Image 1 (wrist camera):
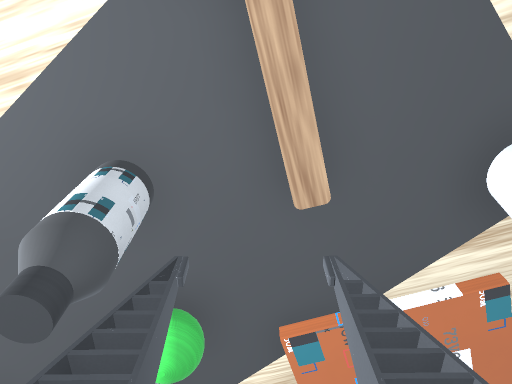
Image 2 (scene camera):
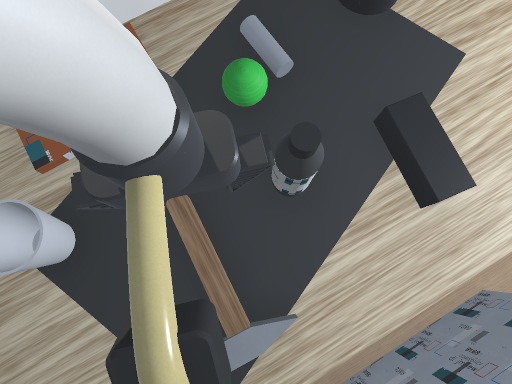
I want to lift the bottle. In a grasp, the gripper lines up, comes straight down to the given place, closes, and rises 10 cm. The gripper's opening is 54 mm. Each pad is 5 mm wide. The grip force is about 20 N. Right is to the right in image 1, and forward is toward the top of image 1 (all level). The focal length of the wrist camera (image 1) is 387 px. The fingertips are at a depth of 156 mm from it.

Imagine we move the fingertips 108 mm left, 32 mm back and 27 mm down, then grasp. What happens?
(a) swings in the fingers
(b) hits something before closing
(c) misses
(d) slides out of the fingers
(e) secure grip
e

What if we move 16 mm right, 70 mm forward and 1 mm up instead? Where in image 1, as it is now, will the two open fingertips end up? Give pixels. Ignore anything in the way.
[222, 81] and [387, 81]

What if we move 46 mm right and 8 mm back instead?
[302, 276] and [433, 275]
